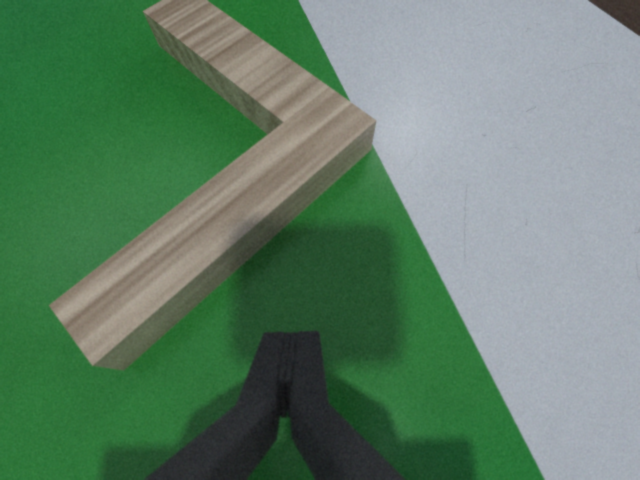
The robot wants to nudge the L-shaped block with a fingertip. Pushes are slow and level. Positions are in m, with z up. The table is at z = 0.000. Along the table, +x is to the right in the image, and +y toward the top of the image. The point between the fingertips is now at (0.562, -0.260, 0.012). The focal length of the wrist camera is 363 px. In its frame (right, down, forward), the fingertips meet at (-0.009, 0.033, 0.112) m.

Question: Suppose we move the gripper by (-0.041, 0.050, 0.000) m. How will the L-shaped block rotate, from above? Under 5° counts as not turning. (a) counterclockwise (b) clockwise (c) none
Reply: b

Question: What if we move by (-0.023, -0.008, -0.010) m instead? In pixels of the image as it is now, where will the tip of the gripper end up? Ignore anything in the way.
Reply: (223, 378)
